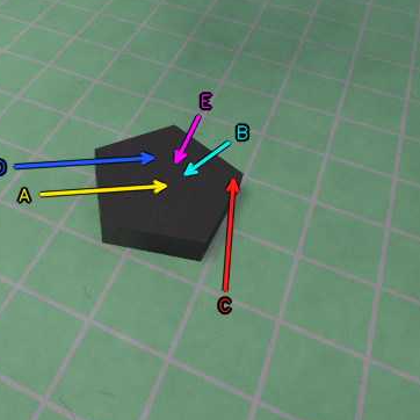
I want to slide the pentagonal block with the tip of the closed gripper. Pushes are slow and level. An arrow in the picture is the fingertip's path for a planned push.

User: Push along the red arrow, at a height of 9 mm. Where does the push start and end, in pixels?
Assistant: From (225, 289) to (233, 181)

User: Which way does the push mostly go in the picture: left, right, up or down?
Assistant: up

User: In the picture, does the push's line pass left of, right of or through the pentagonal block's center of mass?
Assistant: Right of it

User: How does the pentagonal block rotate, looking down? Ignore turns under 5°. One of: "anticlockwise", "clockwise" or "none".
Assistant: anticlockwise
